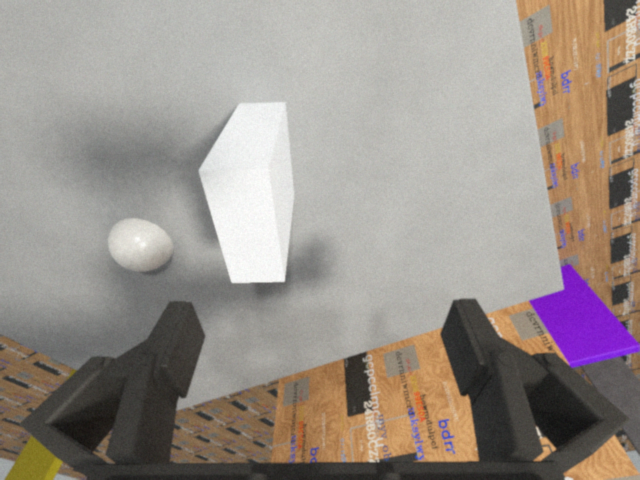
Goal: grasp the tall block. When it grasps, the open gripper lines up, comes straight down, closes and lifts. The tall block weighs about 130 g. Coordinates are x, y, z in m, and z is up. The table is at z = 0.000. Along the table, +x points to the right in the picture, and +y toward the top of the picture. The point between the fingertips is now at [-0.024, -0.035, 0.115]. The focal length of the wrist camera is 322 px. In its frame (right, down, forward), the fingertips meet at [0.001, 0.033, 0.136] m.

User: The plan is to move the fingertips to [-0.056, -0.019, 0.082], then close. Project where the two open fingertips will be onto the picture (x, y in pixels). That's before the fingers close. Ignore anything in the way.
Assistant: [144, 242] and [365, 240]

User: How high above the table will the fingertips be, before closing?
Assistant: 0.082 m

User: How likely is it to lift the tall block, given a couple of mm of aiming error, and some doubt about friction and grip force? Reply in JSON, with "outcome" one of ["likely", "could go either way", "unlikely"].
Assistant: {"outcome": "could go either way"}

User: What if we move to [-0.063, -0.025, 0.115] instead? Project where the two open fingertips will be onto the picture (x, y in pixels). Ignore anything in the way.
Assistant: [97, 304] and [355, 302]

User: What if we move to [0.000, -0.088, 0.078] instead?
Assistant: [276, 323] and [446, 322]

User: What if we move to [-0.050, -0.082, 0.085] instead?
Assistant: [189, 327] and [366, 326]

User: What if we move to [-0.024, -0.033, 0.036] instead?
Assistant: [235, 211] and [407, 209]

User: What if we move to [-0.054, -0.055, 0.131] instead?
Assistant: [129, 381] and [375, 379]

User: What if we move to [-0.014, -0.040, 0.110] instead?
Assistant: [229, 318] and [463, 316]
